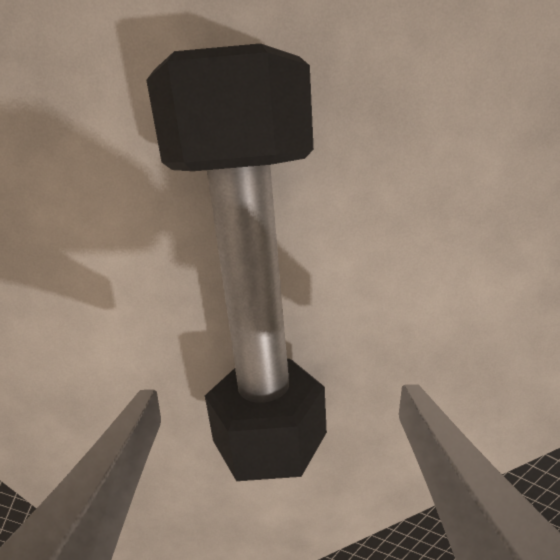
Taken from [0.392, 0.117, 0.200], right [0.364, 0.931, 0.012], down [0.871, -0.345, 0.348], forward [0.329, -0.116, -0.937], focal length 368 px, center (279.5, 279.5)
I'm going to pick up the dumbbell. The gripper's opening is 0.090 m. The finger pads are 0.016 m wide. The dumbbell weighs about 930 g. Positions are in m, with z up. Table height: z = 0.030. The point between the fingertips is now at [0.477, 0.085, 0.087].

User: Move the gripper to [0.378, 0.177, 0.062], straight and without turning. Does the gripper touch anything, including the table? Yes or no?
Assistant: Yes

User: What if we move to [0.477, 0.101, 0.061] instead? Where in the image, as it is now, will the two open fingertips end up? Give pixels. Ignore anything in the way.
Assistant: [209, 353] and [415, 349]
